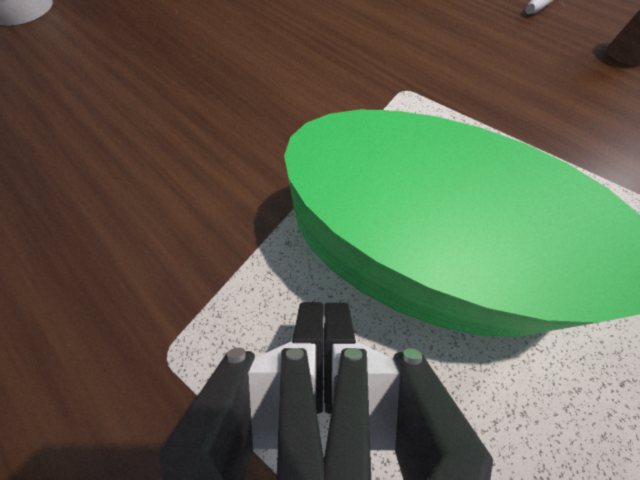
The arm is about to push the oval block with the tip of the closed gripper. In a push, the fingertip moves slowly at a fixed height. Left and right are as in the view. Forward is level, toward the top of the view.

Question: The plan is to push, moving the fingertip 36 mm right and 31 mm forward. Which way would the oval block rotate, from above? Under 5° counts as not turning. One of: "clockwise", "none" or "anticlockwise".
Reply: none
